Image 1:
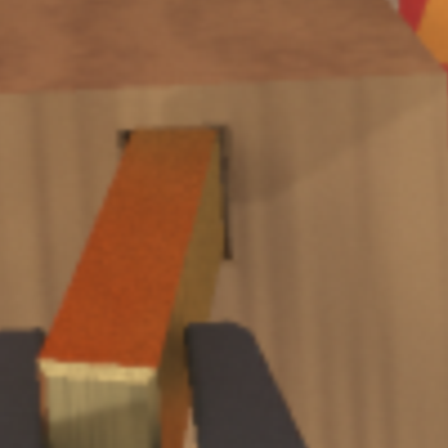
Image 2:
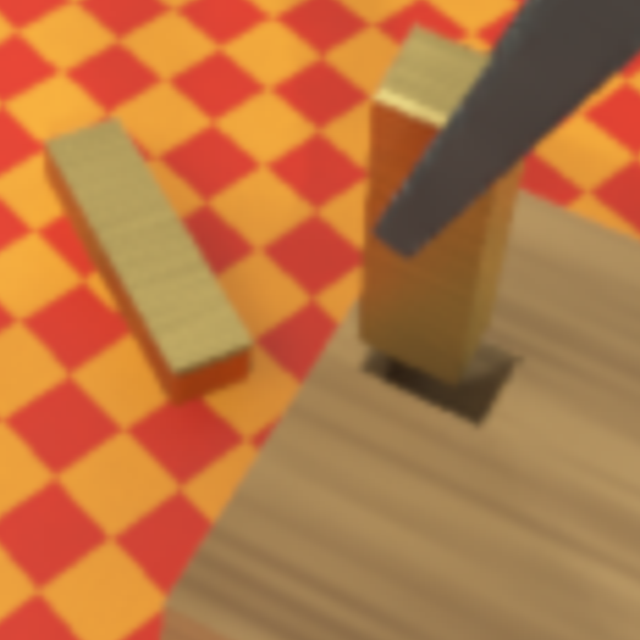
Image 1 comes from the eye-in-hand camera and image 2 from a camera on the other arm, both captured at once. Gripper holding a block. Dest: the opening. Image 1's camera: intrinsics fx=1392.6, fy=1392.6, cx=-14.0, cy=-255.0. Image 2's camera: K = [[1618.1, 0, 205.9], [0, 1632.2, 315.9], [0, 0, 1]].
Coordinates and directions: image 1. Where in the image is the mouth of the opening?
(177, 197)
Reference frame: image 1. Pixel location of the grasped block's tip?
(179, 182)
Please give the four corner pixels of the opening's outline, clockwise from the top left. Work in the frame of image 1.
(121, 133), (226, 128), (233, 261), (130, 265)
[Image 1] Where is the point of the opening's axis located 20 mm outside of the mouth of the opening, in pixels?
(191, 270)
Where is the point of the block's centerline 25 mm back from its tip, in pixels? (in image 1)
(152, 275)
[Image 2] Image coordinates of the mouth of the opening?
(441, 361)
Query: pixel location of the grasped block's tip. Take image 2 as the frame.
(423, 335)
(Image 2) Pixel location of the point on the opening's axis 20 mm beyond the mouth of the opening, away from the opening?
(466, 267)
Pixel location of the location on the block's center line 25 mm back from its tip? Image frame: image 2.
(436, 241)
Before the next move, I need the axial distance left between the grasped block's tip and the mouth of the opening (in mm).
3.3 mm
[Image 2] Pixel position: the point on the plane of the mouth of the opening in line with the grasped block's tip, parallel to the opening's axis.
(419, 349)
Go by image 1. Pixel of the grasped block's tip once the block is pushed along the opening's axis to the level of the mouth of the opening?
(177, 171)
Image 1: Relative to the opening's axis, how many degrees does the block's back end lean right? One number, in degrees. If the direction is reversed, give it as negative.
-11.1
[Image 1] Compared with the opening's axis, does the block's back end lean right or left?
left
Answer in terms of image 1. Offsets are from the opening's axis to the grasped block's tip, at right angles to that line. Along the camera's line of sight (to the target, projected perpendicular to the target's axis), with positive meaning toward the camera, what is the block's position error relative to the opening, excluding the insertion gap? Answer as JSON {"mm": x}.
{"mm": 3.3}
